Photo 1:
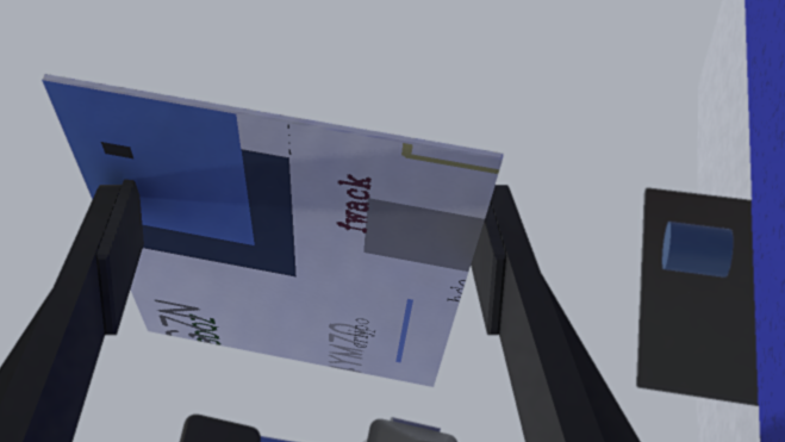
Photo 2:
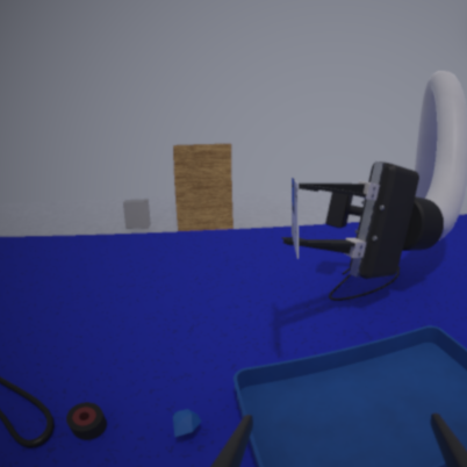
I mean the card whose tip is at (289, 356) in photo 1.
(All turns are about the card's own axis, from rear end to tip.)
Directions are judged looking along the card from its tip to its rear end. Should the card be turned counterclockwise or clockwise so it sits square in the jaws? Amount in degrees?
11.4° clockwise
